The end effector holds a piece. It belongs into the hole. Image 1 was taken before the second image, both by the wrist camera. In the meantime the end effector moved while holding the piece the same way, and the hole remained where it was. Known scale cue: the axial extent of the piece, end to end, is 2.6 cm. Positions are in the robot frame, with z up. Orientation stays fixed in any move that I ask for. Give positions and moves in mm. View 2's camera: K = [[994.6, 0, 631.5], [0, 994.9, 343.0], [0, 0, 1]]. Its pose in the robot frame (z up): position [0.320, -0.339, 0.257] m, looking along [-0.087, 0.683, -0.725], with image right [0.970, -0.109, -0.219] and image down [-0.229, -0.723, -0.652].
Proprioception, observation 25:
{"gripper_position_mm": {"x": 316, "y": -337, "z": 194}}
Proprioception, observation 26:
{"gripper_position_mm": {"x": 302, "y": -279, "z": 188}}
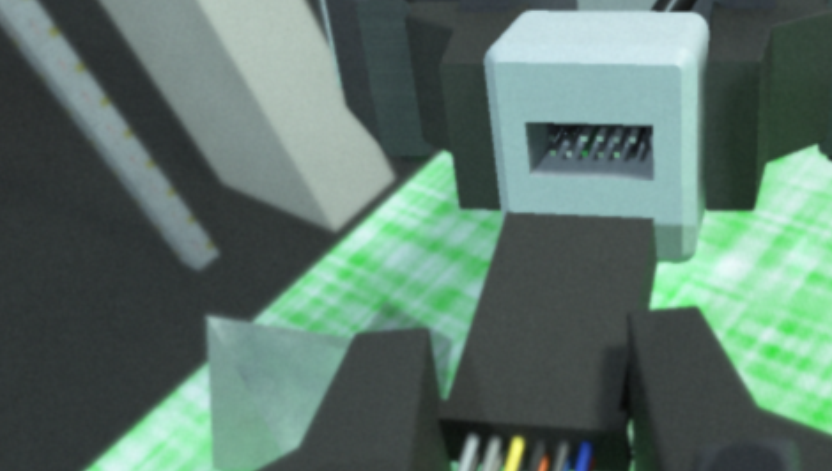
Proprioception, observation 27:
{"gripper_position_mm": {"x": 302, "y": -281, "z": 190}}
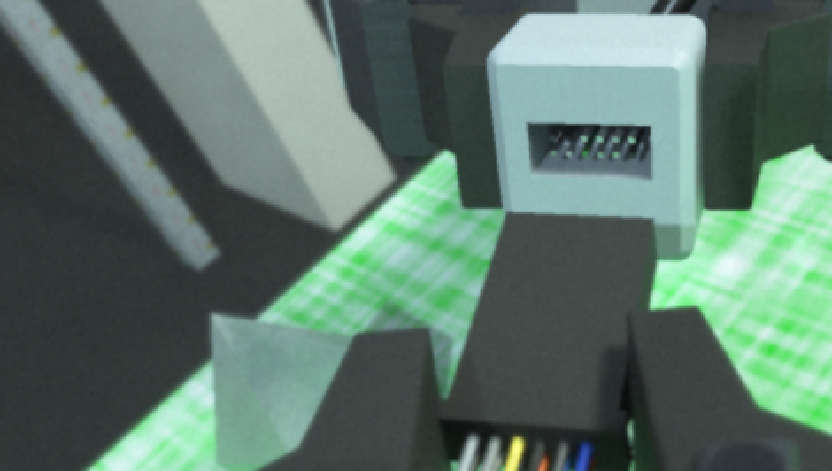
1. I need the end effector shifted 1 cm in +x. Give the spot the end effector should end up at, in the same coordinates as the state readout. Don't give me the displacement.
{"x": 312, "y": -281, "z": 190}
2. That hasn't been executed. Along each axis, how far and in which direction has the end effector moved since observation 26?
{"x": 0, "y": -2, "z": 2}
